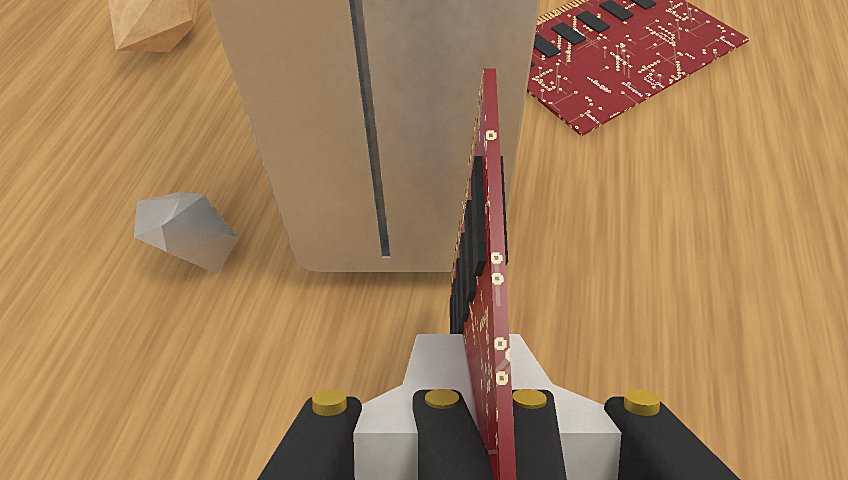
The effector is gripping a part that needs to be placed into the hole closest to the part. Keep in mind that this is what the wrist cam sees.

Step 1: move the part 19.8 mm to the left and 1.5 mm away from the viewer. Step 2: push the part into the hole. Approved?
Not yet. Tilt the part's back end 16° toward the viewer, pivoting on its leading end. Then make that move, and push it straight in.
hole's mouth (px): (371, 136)
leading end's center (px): (465, 210)
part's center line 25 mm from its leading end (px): (468, 336)
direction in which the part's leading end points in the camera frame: [0.00, -0.94, 0.35]
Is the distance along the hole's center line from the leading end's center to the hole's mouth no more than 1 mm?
no
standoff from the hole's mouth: 21.3 mm
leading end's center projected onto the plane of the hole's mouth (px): (462, 134)
